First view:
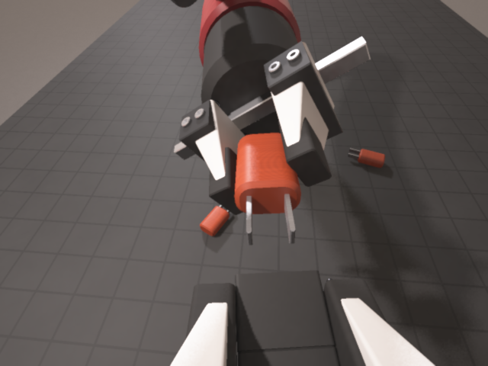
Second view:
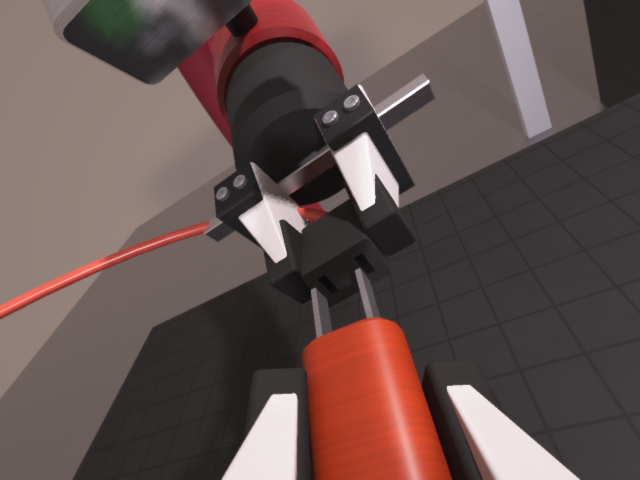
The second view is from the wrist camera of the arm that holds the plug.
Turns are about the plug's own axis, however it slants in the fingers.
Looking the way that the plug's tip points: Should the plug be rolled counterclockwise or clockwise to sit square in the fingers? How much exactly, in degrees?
clockwise, 28.4 degrees
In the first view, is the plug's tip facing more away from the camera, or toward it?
toward
